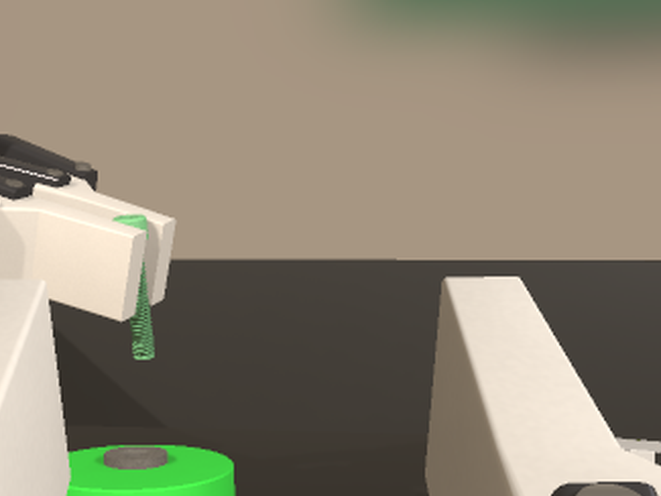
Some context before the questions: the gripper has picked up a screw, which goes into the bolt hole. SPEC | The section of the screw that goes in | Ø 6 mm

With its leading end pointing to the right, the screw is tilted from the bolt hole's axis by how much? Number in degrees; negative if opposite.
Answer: 5
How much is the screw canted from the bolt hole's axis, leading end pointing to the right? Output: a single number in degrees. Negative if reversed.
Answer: 5
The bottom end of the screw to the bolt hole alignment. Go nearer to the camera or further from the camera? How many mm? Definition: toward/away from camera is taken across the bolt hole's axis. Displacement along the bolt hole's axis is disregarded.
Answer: Unclear from this view: somewhere between 1 mm nearer and 10 mm further. I'd look again from closer, or from another side.
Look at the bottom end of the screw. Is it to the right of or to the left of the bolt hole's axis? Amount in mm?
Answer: right, 3 mm
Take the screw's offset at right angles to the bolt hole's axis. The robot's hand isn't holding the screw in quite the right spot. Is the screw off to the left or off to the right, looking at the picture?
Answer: It's off to the right.
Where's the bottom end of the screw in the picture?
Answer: (144, 357)
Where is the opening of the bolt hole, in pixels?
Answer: (135, 452)
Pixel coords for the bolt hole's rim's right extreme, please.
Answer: (149, 452)
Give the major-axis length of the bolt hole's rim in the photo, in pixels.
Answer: 26 px
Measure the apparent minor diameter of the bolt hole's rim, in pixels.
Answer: 6 px
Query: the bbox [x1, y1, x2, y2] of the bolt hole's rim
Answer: [122, 449, 149, 455]
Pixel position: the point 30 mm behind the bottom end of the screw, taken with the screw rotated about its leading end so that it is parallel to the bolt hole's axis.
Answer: (142, 246)
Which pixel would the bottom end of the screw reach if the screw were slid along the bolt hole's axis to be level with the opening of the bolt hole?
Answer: (146, 453)
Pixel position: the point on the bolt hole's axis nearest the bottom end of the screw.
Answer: (134, 356)
